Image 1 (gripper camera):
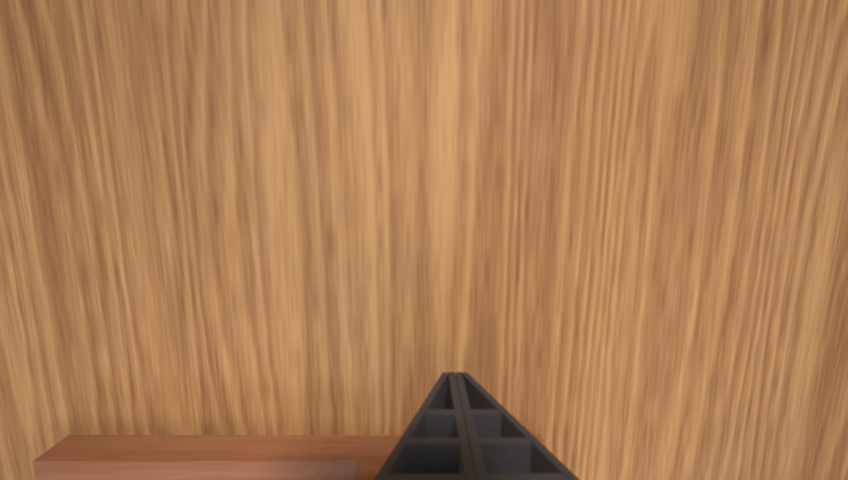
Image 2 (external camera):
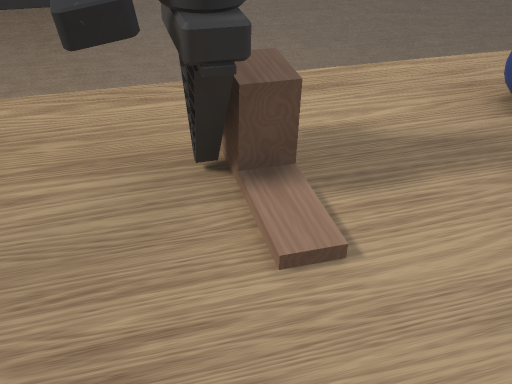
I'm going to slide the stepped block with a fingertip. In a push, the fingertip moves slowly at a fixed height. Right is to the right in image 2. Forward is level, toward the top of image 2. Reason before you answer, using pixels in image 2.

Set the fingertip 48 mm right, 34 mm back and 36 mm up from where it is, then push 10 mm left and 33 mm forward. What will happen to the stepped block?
Center of mass: (262, 132)
Path: (278, 140) to (262, 115)
The line of the push goes through the center of mass.
That leaves almost no lever to turn it.
Answer: It slides along with almost no turn.
